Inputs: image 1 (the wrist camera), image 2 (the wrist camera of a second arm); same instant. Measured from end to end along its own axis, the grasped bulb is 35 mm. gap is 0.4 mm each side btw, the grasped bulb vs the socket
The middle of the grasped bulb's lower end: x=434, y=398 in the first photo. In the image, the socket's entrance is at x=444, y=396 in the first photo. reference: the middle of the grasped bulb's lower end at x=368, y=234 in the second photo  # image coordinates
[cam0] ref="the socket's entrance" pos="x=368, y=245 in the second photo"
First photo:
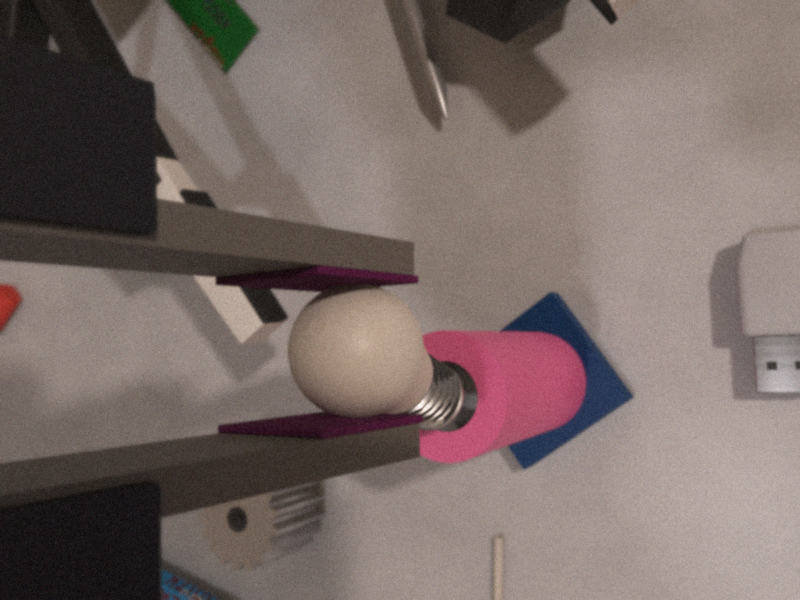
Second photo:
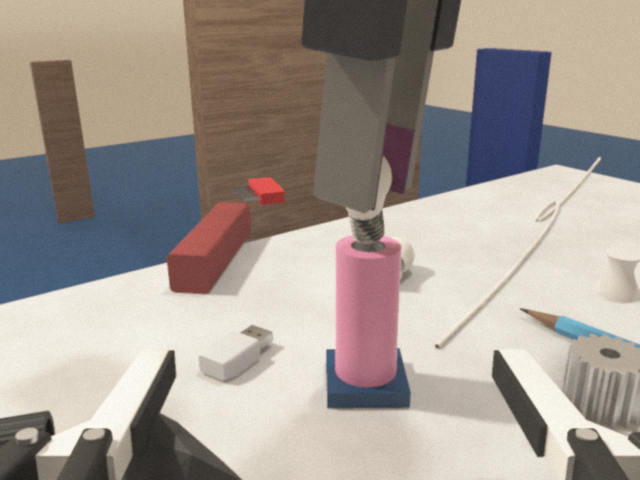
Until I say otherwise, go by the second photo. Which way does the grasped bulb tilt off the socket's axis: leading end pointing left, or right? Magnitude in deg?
7° right
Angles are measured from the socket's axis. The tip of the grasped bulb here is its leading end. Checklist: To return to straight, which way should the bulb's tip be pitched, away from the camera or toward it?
The tip should be pitched 20° toward the camera.
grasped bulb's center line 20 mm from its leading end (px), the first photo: x=373, y=361
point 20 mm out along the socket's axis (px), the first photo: x=390, y=405
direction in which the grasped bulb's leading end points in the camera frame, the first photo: [0.50, 0.38, 0.78]
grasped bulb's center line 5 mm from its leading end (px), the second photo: x=367, y=223
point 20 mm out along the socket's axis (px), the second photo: x=369, y=192
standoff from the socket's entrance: 4.3 mm
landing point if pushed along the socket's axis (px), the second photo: x=368, y=245
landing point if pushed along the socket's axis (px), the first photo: x=445, y=396
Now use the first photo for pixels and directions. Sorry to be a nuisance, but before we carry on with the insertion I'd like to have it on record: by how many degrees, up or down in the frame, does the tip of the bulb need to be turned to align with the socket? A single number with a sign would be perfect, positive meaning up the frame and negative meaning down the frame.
+21°
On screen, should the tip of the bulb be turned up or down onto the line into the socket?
up
